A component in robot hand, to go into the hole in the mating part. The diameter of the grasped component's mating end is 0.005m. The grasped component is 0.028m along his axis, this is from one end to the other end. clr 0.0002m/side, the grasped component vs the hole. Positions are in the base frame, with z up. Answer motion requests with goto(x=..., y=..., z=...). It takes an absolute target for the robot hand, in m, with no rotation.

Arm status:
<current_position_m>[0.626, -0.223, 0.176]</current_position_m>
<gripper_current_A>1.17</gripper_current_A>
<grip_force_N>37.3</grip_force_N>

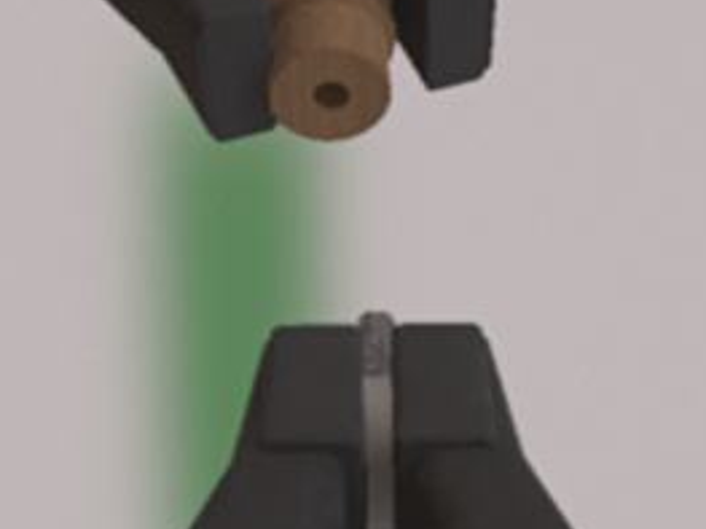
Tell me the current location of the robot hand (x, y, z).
[0.626, -0.223, 0.176]
